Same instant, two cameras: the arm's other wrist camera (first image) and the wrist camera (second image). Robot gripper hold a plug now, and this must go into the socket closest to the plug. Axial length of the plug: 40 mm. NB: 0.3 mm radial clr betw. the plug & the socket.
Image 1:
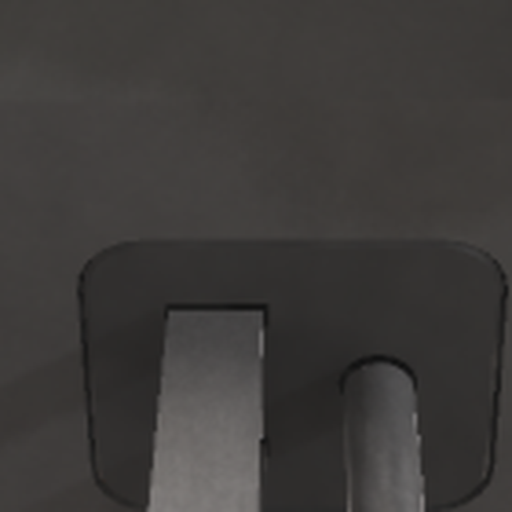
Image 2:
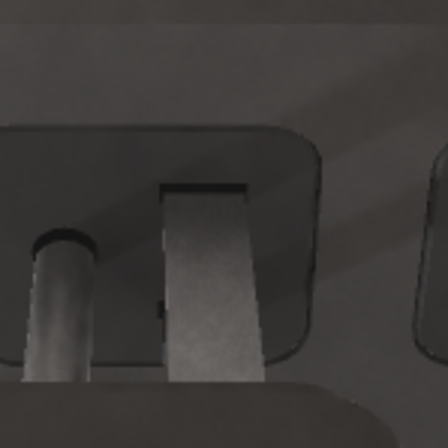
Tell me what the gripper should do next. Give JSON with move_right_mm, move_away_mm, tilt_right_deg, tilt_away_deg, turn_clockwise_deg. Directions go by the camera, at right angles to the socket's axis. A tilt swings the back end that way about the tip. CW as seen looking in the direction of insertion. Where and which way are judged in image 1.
{"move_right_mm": 0.0, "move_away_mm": 0.3, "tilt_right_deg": 0, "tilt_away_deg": 0, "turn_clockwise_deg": 0}

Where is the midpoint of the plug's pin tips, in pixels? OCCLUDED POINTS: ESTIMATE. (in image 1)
(292, 381)

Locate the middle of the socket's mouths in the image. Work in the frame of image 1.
(292, 383)

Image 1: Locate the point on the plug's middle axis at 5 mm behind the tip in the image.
(292, 455)

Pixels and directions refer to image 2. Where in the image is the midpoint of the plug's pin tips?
(138, 257)

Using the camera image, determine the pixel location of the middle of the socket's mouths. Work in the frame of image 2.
(138, 252)

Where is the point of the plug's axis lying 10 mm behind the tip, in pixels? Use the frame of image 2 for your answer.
(138, 381)

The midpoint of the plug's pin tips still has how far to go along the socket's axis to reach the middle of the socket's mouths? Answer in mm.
0.2 mm

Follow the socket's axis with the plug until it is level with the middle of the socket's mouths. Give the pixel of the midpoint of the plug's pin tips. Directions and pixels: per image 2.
(138, 255)

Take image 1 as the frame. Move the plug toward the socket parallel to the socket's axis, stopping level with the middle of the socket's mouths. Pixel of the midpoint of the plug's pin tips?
(292, 379)
